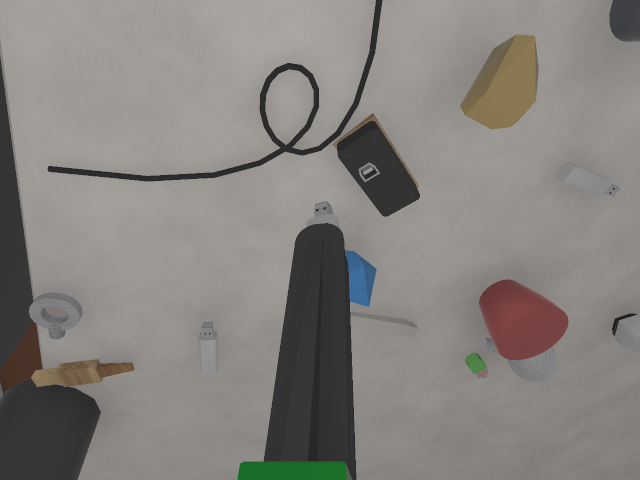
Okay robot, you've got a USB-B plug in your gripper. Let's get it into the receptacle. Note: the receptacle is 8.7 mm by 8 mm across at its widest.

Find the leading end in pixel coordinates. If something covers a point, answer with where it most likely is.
[323, 208]

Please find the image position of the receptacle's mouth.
[368, 171]

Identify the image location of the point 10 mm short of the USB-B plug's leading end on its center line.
[323, 221]

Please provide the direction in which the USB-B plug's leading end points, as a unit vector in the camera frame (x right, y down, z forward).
[0.01, -0.65, 0.76]

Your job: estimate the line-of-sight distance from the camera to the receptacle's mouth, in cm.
23.3 cm

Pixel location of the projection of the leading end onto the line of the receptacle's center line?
[382, 230]

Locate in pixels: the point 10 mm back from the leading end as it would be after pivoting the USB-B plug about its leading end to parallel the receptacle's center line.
[323, 220]

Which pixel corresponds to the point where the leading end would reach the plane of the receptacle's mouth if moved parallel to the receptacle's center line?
[321, 151]

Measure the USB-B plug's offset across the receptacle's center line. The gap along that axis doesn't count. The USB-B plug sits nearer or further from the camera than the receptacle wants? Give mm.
Nearer, 18.5 mm.

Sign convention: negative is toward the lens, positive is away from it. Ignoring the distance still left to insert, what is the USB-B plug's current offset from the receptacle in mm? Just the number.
-18.5

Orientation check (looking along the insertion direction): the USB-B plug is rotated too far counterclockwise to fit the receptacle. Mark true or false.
False

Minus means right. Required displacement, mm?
-26.4 mm

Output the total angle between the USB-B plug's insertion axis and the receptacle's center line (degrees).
1.5°

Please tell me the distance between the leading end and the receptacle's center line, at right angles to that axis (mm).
32.3 mm
